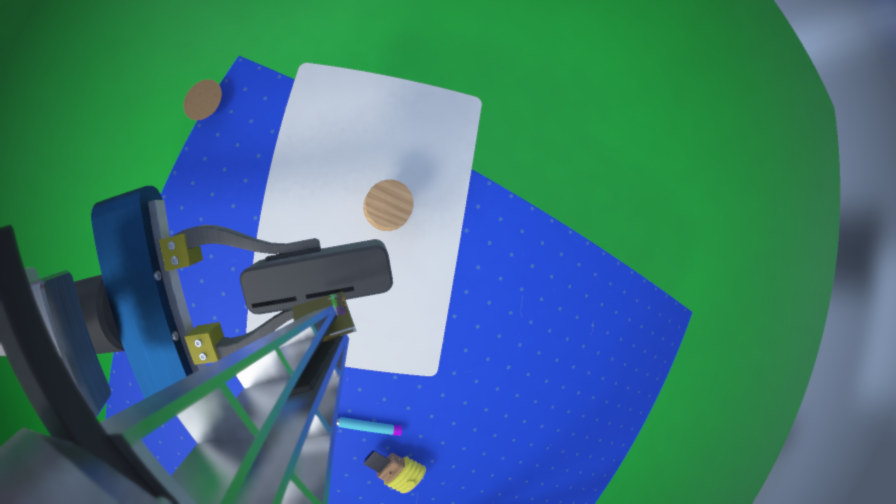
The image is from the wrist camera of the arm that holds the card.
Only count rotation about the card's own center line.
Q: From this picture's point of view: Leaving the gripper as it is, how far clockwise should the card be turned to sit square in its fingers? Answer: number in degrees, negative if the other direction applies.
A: -10

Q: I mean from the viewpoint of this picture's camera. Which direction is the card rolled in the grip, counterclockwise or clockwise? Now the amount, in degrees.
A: Clockwise, 10°

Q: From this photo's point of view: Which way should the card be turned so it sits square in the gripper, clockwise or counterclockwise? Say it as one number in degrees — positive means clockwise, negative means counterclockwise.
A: -10

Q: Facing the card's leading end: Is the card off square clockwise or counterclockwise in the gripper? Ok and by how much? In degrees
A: Counterclockwise, 10°
